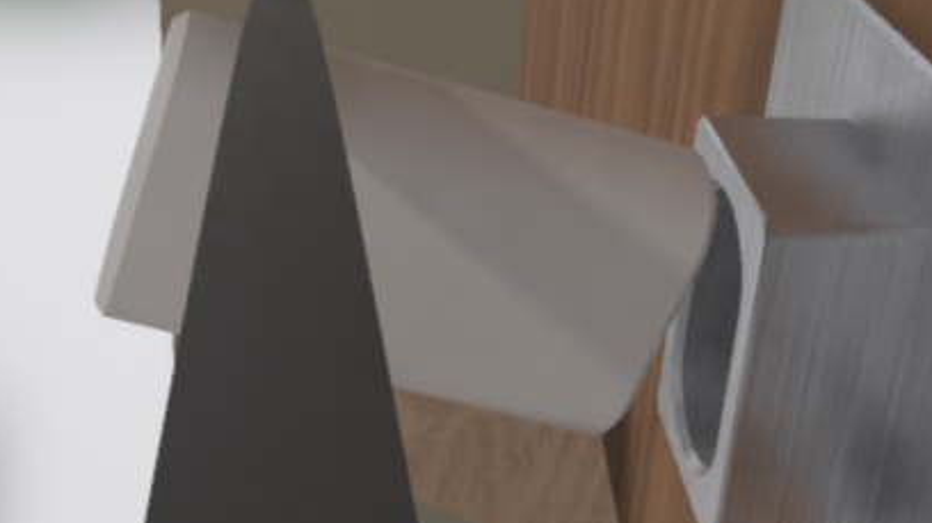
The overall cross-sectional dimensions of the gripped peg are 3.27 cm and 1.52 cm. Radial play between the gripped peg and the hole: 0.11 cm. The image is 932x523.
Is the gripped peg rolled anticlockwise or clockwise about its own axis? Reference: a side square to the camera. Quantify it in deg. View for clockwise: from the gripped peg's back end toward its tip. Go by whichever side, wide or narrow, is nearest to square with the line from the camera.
clockwise, 29.1 degrees
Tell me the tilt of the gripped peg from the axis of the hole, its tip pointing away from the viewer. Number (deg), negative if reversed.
12.5
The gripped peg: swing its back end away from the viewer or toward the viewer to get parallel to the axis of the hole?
away
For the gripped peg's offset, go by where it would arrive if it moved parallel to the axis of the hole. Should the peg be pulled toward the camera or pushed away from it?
pushed
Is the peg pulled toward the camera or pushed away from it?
pulled
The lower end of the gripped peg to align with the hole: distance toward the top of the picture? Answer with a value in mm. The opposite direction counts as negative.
-3.4
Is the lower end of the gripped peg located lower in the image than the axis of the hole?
no
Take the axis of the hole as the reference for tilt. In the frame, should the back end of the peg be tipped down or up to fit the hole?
down
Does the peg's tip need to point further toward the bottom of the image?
No
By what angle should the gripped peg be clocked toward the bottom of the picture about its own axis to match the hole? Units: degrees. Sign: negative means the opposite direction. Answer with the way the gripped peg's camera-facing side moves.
0.9
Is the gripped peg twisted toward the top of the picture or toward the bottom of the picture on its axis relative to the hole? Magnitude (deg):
up, 0.9 degrees
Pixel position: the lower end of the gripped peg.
[647, 295]
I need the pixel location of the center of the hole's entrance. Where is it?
[703, 329]
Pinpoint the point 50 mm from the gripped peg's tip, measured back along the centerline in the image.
[174, 172]
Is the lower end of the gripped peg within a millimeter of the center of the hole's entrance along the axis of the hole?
no
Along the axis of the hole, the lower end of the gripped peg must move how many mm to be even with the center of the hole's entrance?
11.0 mm
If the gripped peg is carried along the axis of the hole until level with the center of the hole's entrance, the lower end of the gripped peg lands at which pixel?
[756, 298]
